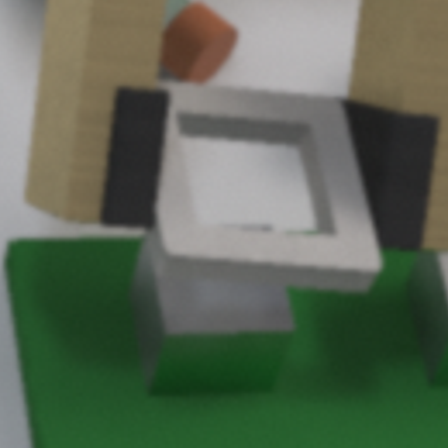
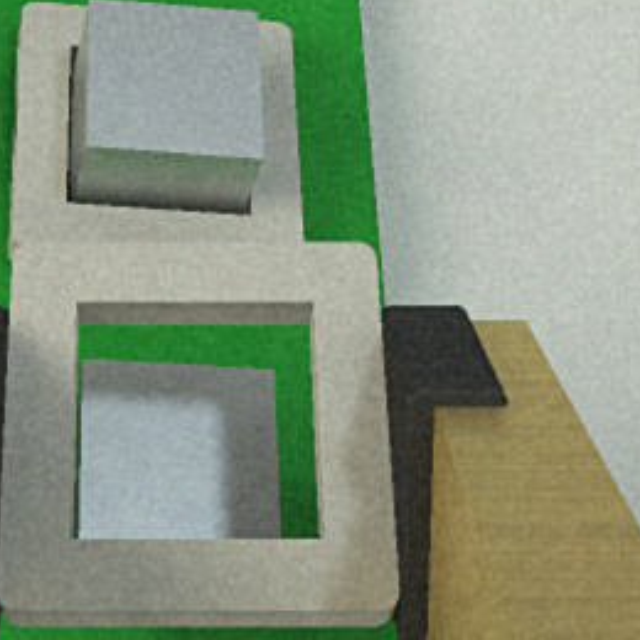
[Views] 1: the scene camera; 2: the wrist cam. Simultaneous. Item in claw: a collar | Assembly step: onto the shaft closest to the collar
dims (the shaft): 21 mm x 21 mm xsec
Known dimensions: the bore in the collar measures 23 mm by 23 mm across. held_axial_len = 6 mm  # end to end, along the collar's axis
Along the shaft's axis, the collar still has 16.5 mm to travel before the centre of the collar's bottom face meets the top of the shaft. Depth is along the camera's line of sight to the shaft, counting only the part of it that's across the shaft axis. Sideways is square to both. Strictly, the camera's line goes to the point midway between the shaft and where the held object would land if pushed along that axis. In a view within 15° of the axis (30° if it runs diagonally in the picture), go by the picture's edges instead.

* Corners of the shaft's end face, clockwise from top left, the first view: [146, 228], [272, 225], [295, 329], [166, 333]
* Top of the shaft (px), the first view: [219, 278]
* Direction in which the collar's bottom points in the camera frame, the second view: [0.01, 0.53, 0.85]
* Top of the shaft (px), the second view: [180, 457]
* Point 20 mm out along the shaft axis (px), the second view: [214, 383]

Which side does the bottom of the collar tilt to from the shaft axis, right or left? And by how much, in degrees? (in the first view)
Left, 8°

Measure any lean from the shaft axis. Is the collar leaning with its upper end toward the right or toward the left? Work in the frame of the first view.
Its upper end is leaning toward the right.

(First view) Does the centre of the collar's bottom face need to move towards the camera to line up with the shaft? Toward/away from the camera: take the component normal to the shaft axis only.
Yes

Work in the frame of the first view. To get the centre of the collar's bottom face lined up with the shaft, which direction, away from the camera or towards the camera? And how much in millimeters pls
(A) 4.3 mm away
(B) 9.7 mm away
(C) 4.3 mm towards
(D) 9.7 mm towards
C

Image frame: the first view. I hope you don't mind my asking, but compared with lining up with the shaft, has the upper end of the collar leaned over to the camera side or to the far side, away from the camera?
Far side

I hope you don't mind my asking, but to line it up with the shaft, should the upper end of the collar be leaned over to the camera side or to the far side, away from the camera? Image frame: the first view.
Camera side
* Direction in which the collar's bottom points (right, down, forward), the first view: [-0.21, 0.59, 0.78]
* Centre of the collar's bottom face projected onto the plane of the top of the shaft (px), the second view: [167, 494]
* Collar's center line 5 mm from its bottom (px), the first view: [253, 176]
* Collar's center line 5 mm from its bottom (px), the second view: [195, 418]
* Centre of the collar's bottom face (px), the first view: [243, 196]
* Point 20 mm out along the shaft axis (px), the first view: [243, 203]
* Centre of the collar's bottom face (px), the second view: [195, 436]
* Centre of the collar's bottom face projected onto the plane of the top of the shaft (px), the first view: [224, 258]

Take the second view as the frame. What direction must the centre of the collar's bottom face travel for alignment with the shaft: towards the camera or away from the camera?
Away

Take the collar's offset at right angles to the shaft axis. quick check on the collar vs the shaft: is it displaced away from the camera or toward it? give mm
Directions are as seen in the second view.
toward the camera, 4.3 mm
